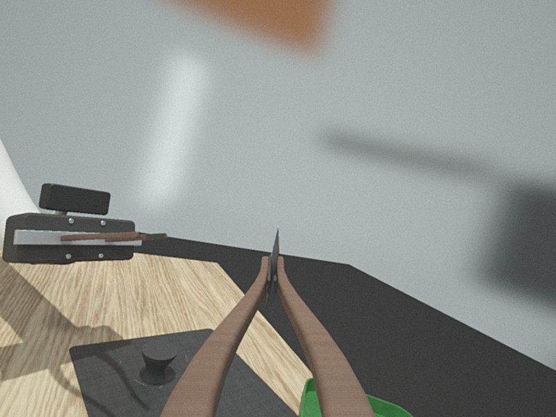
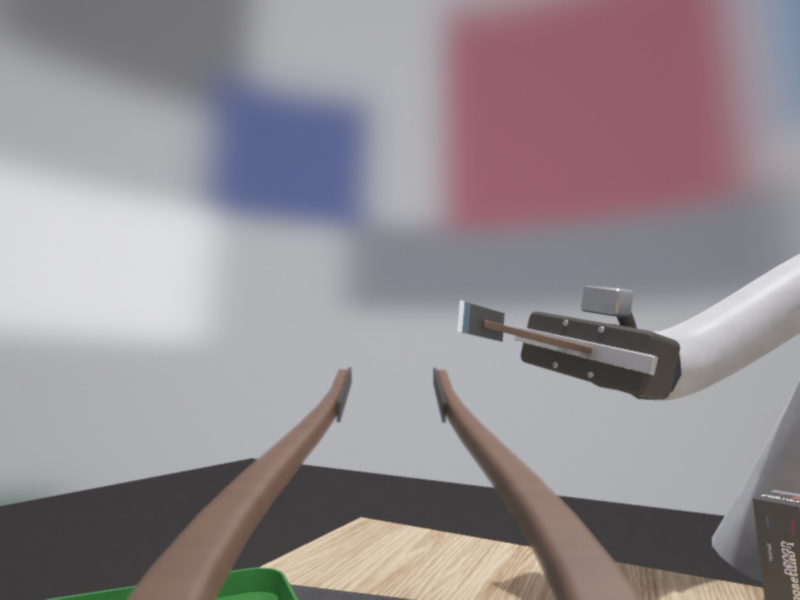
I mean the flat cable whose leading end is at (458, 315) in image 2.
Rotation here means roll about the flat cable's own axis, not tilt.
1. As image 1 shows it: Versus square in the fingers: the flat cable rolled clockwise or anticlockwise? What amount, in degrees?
12° clockwise

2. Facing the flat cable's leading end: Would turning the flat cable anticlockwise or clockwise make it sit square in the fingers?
Clockwise

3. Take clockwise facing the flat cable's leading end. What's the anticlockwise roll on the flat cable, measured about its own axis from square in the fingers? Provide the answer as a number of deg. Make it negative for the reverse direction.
12

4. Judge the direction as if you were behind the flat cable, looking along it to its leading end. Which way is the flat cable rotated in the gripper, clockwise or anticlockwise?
Clockwise
